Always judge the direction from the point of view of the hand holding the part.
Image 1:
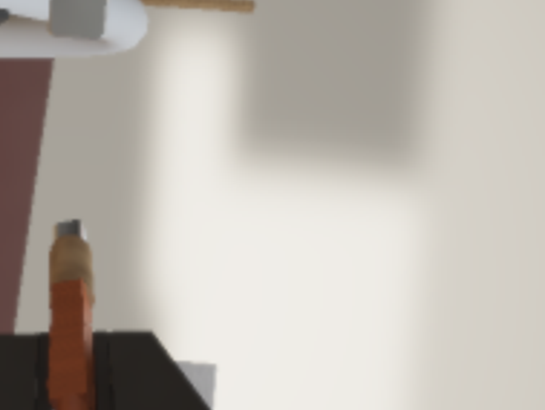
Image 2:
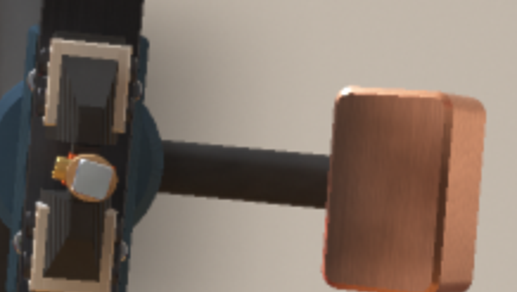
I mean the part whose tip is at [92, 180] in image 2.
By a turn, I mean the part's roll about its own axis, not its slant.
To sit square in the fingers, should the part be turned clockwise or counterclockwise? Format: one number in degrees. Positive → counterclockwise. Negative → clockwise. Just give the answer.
-12
